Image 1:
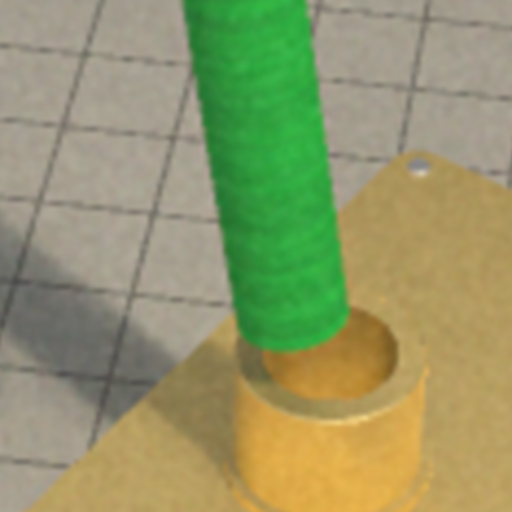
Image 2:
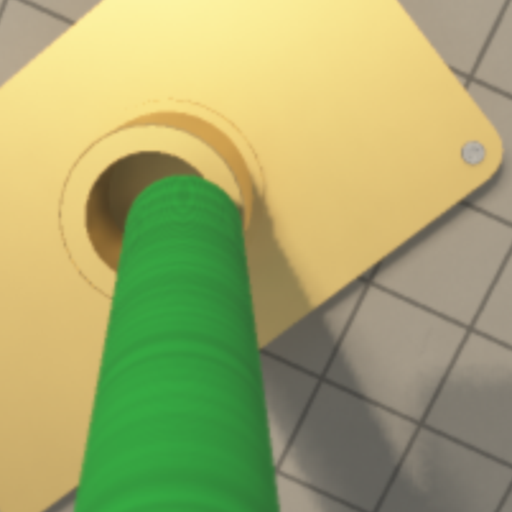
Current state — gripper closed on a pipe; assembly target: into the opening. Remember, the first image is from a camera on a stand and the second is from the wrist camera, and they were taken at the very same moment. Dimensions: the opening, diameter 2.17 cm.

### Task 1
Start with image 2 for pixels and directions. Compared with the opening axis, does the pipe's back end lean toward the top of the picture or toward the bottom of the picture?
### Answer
Down
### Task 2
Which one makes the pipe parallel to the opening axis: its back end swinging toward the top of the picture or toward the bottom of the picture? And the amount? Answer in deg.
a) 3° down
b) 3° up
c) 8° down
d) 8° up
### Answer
d
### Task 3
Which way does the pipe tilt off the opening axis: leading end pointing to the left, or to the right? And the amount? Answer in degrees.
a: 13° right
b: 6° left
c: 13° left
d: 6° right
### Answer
b
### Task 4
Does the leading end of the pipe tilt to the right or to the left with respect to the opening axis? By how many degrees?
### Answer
Left, 6°
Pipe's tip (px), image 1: (292, 315)
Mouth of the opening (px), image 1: (330, 351)
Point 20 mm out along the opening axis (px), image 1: (333, 260)
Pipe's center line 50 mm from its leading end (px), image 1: (251, 48)
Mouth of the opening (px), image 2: (151, 218)
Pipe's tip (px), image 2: (184, 231)
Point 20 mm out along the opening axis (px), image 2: (132, 242)
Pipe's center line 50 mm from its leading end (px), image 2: (180, 373)
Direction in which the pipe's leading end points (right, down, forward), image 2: [0.00, -0.31, 0.95]
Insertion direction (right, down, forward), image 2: [0.09, -0.18, 0.98]
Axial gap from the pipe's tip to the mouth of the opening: 9.5 mm
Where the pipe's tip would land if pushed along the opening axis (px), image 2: (190, 220)
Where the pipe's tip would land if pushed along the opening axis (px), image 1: (291, 357)
